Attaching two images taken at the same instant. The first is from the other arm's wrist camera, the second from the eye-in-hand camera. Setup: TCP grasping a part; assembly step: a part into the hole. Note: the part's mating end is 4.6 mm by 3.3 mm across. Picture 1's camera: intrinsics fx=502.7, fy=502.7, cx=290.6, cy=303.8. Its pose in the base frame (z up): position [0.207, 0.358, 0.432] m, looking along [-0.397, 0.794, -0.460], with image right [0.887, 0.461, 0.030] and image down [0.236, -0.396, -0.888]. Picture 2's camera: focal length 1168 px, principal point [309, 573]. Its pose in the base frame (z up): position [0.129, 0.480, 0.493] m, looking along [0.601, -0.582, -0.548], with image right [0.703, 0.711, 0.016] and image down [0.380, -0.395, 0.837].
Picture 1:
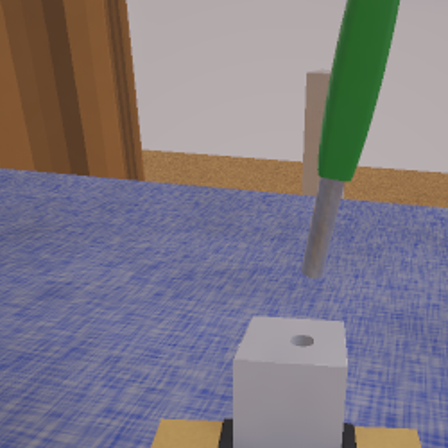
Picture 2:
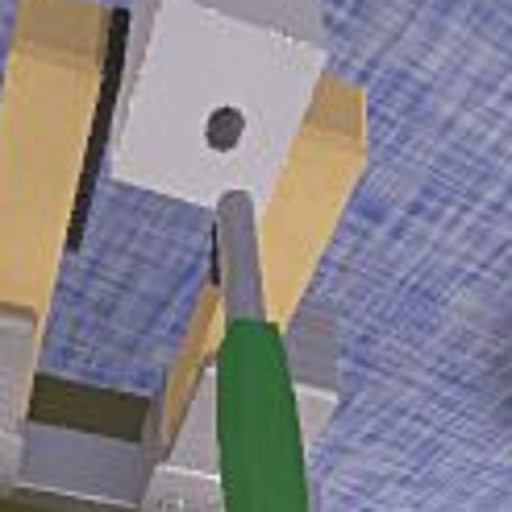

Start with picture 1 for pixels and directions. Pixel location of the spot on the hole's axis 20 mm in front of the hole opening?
[308, 217]
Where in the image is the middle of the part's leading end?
[311, 270]
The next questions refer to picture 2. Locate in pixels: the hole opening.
[224, 129]
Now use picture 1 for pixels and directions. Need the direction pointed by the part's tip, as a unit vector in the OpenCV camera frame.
[-0.17, 0.81, 0.56]
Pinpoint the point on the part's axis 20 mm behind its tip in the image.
[341, 140]
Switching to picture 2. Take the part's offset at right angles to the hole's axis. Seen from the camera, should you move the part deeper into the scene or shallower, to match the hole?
Shallower
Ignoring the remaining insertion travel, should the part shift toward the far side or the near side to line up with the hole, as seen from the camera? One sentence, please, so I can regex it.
It should shift toward the near side.
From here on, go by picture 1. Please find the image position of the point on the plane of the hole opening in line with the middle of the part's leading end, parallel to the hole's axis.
[307, 344]
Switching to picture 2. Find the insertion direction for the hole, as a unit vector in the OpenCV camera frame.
[-0.08, -0.74, 0.67]
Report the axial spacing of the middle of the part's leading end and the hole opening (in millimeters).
12 mm
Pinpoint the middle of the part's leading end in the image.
[233, 205]
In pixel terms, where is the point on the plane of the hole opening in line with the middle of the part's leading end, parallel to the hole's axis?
[229, 144]
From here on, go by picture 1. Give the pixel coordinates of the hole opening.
[302, 340]
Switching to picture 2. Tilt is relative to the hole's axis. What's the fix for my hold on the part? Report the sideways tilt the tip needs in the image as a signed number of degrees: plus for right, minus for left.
2°
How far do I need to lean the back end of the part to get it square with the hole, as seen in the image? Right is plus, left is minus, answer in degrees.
-2°
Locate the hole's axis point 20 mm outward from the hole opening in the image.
[231, 233]
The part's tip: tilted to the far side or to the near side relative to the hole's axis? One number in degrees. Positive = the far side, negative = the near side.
-18
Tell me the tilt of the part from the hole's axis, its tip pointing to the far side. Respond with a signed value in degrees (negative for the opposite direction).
-18
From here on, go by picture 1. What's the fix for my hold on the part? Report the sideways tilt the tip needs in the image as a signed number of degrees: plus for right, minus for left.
8°
